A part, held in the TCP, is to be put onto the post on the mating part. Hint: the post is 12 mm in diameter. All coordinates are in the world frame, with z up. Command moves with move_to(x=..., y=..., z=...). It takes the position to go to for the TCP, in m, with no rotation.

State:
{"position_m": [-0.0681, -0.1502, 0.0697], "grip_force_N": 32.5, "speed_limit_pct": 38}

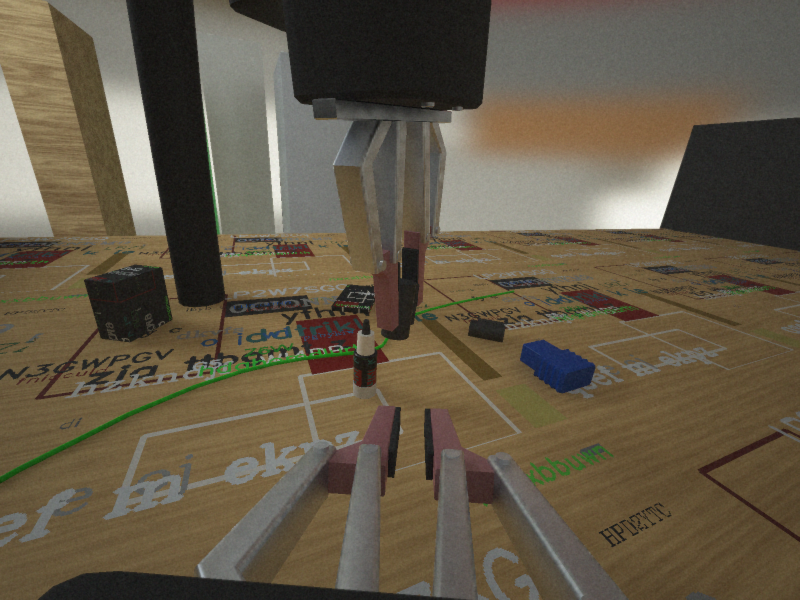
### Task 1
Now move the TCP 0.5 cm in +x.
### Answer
move_to(x=-0.0631, y=-0.1502, z=0.0697)
